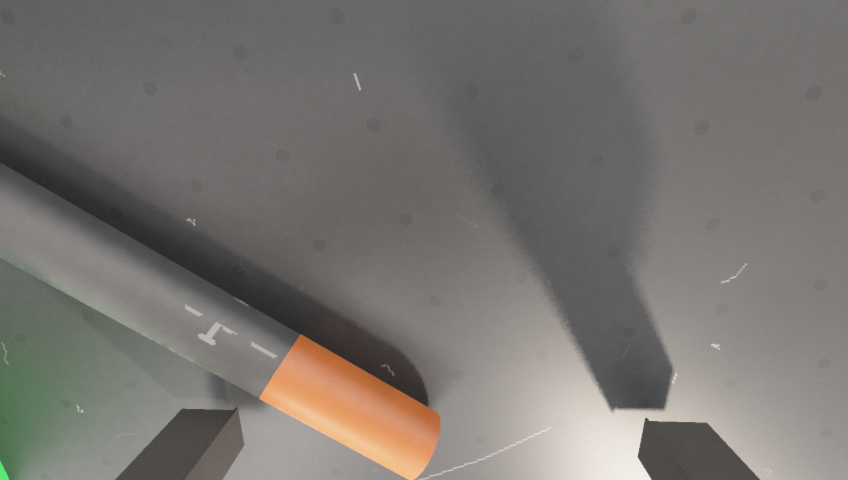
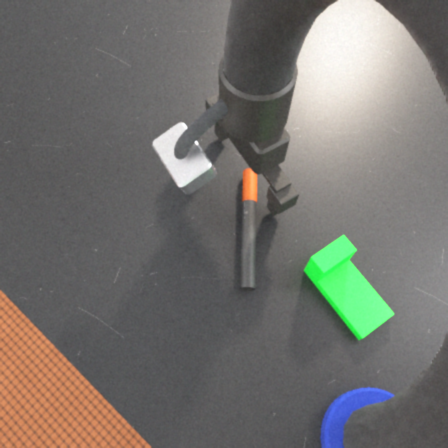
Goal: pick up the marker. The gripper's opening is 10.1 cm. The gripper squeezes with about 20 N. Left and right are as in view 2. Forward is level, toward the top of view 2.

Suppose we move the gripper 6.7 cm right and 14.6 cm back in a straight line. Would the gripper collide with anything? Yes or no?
Yes
